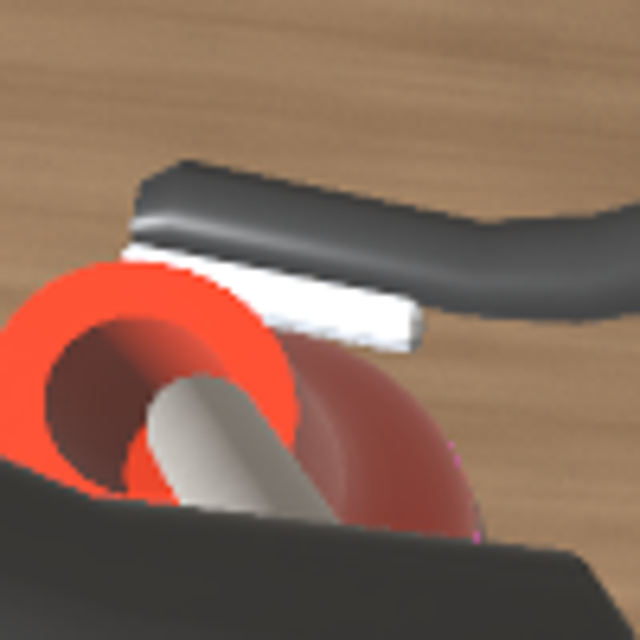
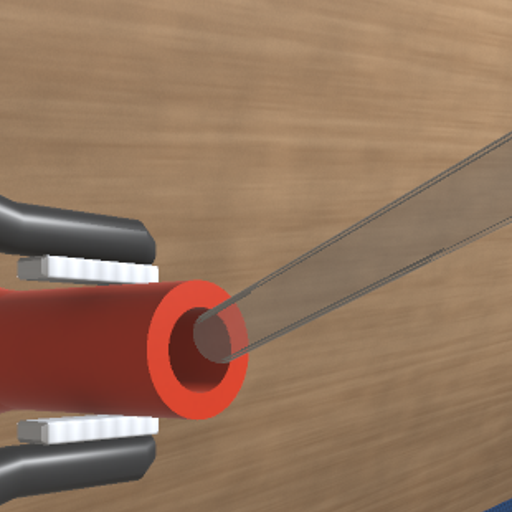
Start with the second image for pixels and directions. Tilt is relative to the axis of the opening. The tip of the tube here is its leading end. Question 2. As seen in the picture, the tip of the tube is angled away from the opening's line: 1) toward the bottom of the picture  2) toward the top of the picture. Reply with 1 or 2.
1
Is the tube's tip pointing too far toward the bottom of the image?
Yes
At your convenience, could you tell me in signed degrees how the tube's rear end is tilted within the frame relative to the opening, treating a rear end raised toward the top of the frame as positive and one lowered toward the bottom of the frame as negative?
+15°
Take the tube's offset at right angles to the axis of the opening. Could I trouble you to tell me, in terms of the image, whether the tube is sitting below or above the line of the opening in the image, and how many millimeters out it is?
Above, 1.3 mm
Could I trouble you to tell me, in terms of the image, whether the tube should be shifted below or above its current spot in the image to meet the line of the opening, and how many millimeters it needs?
Below, 1.3 mm
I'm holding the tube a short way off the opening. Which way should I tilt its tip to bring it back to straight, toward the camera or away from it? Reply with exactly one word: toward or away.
toward
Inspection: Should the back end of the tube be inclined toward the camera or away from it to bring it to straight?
The back end should be inclined 15° away from the camera.
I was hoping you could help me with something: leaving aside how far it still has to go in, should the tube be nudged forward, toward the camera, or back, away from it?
back
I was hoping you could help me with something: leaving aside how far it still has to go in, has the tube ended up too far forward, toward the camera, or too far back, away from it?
forward
